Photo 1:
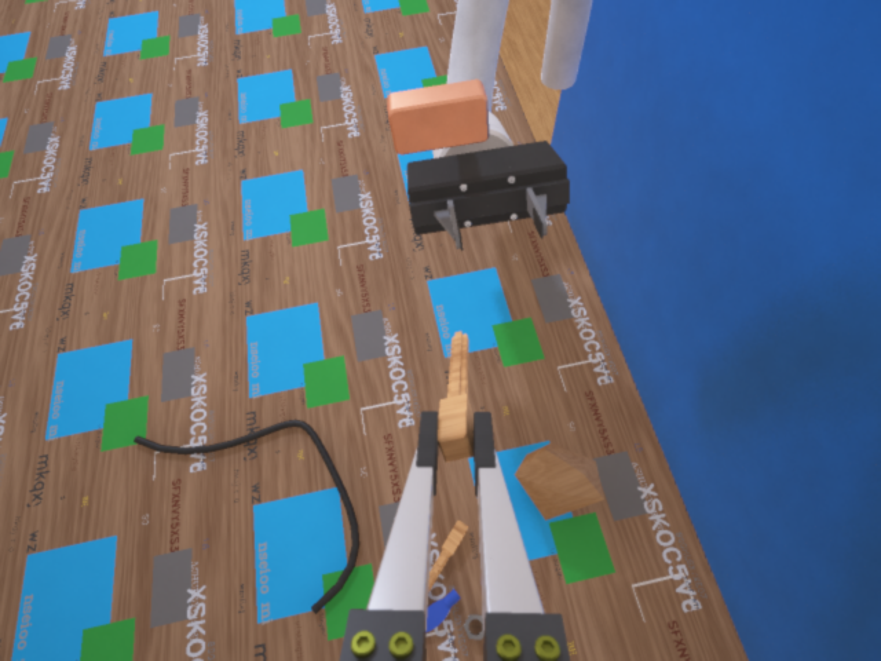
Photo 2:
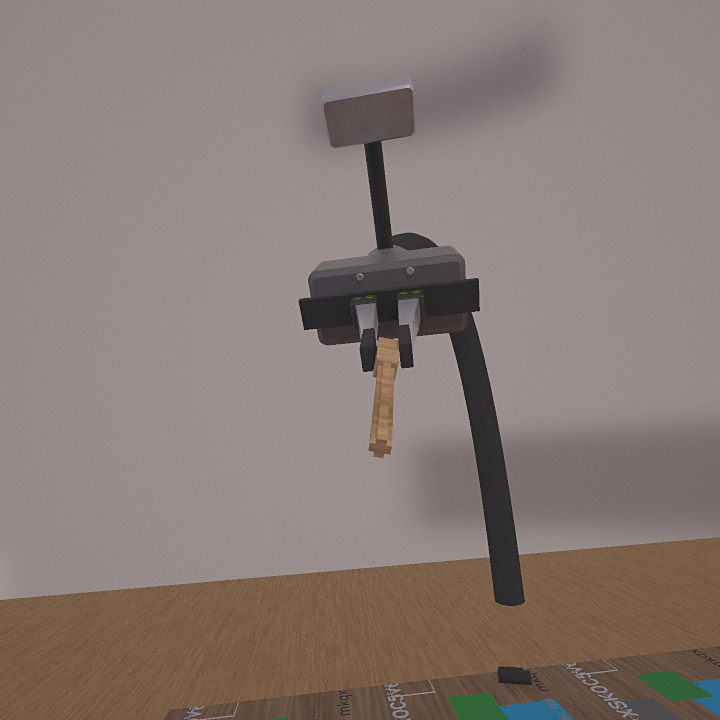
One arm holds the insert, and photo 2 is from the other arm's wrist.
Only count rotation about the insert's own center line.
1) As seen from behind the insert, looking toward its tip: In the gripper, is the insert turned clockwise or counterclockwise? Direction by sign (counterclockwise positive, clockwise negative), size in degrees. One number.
17
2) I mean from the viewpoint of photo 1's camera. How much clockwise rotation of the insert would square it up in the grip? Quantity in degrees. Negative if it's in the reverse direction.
17
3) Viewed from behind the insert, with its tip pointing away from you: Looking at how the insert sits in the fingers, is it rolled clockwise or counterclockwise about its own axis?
counterclockwise
